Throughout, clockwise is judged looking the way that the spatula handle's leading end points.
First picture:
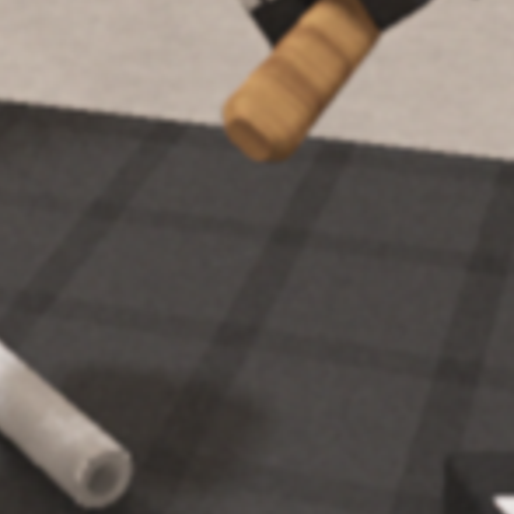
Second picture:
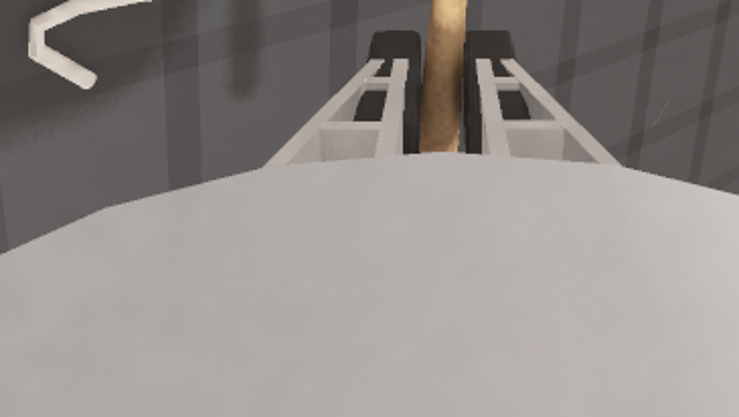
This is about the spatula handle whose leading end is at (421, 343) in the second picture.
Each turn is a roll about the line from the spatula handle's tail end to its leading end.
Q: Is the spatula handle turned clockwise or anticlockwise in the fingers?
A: clockwise
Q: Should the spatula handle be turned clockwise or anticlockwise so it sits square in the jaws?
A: anticlockwise
